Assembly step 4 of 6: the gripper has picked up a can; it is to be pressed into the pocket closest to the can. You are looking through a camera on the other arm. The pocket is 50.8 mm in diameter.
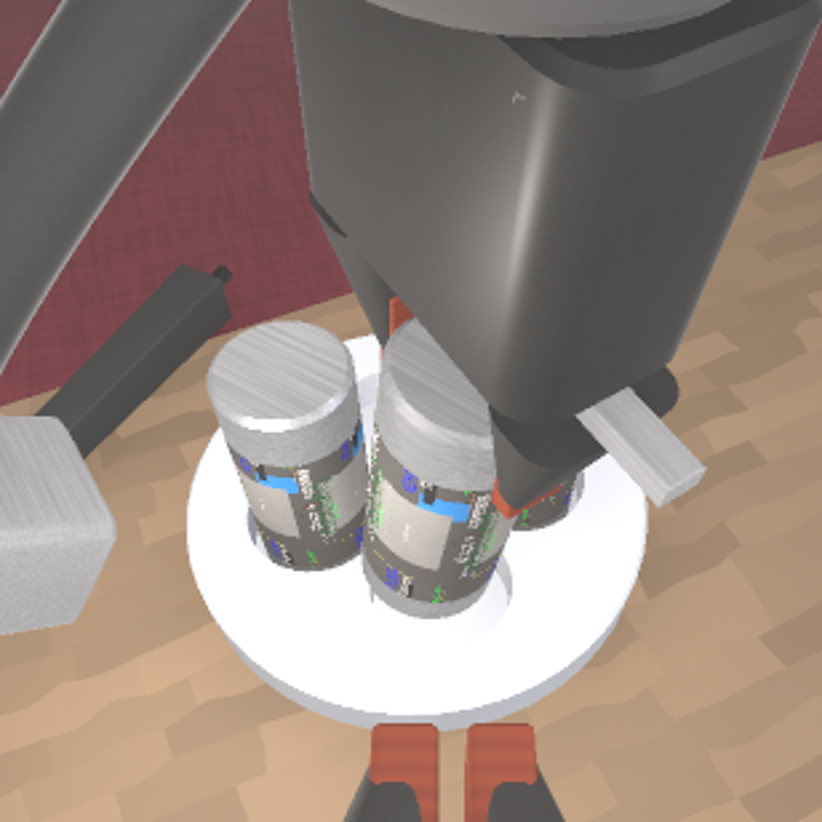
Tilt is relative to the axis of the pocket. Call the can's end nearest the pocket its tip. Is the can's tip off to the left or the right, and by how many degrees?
The left, 8°
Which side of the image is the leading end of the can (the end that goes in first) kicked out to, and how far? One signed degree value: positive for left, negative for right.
8°
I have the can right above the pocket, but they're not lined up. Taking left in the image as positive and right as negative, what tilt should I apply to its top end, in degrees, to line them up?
8°
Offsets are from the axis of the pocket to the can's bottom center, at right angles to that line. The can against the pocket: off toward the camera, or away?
toward the camera
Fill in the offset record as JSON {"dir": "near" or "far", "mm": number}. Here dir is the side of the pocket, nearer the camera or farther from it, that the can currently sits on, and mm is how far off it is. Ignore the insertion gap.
{"dir": "near", "mm": 2.9}
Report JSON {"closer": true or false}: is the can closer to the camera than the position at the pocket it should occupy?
{"closer": true}
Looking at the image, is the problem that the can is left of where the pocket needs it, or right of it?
It's left of it.
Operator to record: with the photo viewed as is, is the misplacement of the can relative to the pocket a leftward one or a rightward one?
Leftward
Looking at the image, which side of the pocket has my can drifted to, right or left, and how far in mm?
Left, 4.6 mm
